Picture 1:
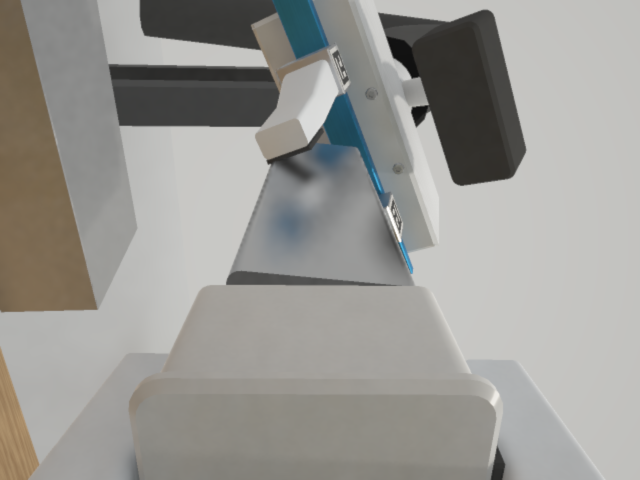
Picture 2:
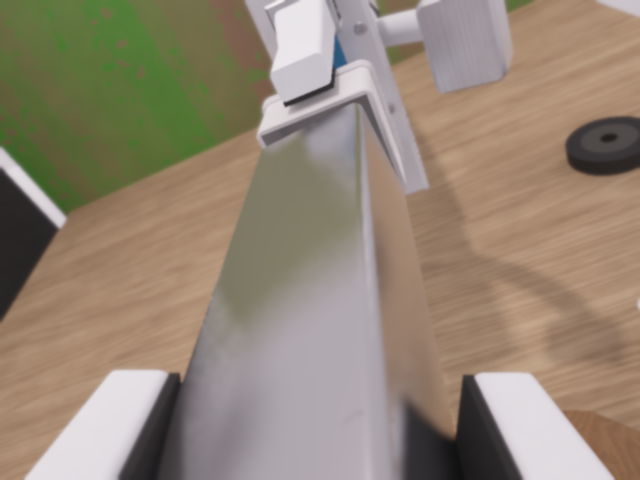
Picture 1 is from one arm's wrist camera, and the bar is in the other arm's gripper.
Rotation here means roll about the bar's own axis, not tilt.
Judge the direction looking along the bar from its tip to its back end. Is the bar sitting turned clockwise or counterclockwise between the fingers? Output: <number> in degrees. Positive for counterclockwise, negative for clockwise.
-29
